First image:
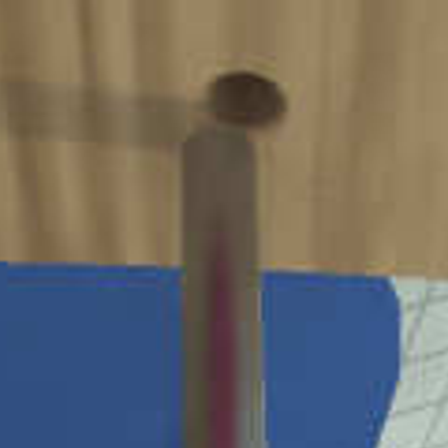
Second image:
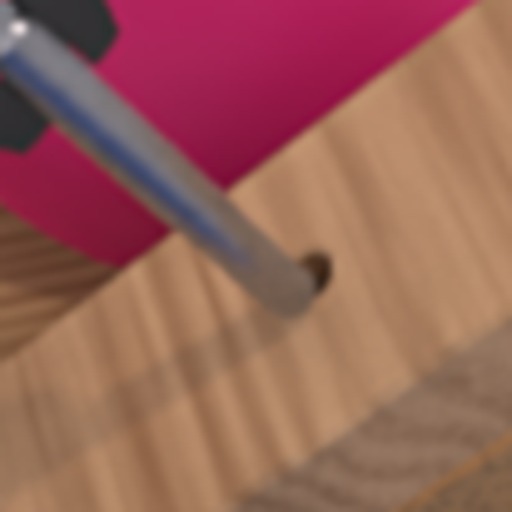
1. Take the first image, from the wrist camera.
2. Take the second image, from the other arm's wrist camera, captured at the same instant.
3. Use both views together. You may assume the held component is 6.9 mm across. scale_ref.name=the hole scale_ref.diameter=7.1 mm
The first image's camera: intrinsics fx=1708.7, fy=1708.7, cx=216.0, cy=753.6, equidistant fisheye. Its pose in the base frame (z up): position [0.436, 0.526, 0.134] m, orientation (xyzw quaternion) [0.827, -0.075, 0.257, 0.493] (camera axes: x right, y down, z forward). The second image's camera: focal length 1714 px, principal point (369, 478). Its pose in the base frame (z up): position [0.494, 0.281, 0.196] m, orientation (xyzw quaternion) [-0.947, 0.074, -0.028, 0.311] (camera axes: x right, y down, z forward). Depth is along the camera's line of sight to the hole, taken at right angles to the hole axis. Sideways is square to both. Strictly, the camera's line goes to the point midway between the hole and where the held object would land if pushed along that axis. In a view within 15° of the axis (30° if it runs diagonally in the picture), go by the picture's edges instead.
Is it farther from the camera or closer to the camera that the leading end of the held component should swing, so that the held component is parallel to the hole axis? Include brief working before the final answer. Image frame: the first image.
If it were straight, the held component would be seen about 44° from end-on
It's seen about 48° from end-on
Its rear end leans 48 - 44 = 4° farther from the camera, so its leading end points closer to the camera
So: Farther
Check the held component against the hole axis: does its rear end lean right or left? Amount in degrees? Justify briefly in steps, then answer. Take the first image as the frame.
Leading end at (218, 146)
30 mm back along its center line: (222, 419)
If it were straight, that would be at (193, 404)
The difference has a component of 30.5 px right
At about 12.34 px/mm, that's 30.5 / 12.34 = 2.5 mm
Its rear end leans asin(2.5 / 30) = 5° that way, so its leading end points left
So: Right, 5°
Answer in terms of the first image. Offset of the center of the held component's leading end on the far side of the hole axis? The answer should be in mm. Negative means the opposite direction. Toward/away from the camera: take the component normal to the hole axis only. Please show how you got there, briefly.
The first image: leading end at (218, 146), hole at (242, 105)
The second image: leading end at (294, 298), hole at (307, 274)
Let g be the gap along the axis, d the offset away from the first image's camera, and s the offset to the right in the first image
s ≈ -1.8 mm
In the first image it looks 4.0 mm out along the axis: 0.68 g + 0.74 d + 0.01 s = 4.0
In the second image it looks -0.6 mm out along the axis: 0.7 g - 0.64 d - 0.3 s = -0.6
Solving: g = 1.8 mm, d = 3.8 mm
So: 3.8
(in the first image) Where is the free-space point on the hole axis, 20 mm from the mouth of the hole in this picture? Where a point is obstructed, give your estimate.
(228, 266)
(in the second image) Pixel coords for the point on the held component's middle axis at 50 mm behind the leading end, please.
(63, 89)
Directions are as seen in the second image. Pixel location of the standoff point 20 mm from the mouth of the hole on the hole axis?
(214, 199)
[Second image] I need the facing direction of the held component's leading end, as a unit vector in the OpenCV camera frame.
[0.43, 0.34, 0.83]
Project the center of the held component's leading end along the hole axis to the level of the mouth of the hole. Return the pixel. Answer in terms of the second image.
(302, 304)
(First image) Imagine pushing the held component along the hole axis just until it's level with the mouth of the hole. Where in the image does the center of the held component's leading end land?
(219, 133)
